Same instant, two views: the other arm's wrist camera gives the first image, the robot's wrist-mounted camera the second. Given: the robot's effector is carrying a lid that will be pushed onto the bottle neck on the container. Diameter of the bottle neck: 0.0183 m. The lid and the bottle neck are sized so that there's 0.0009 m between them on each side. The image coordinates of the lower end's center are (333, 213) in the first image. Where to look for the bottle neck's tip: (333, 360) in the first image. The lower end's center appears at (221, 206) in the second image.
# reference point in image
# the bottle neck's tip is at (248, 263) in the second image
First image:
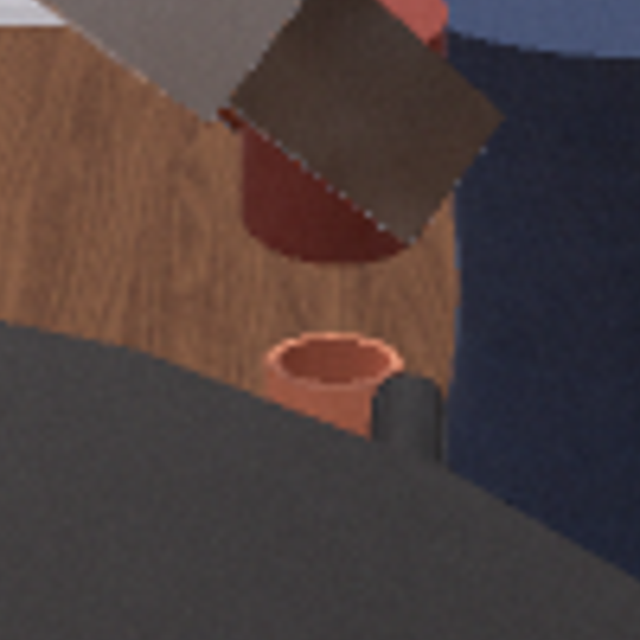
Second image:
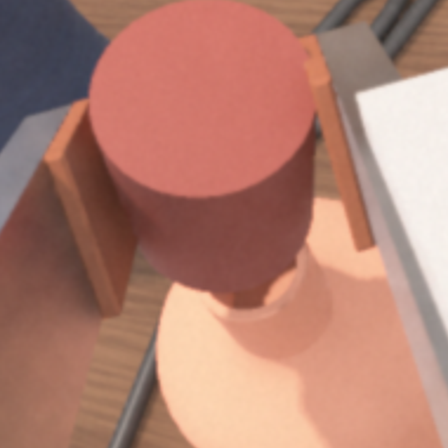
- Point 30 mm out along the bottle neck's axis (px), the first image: (338, 145)
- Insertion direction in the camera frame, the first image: [-0.04, 0.92, 0.38]
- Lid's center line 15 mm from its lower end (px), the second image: (213, 155)
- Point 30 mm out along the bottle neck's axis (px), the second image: (183, 169)
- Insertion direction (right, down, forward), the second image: [0.29, 0.47, 0.83]
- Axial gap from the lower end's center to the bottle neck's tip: 22 mm
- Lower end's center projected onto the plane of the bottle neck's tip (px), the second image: (265, 271)
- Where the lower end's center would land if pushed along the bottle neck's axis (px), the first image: (329, 368)

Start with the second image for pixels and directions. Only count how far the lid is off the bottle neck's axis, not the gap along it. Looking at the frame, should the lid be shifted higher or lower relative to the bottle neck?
Higher

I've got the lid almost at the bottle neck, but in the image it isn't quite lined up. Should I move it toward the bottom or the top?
top

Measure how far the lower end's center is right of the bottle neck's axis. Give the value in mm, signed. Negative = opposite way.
3

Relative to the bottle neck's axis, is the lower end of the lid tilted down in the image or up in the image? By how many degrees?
3 deg up

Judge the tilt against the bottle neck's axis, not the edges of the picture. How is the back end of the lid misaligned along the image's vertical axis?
Tilted down

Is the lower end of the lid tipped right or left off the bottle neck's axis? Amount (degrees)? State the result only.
13 deg left

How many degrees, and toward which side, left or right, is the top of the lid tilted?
13 degrees, right

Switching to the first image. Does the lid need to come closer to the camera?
No.
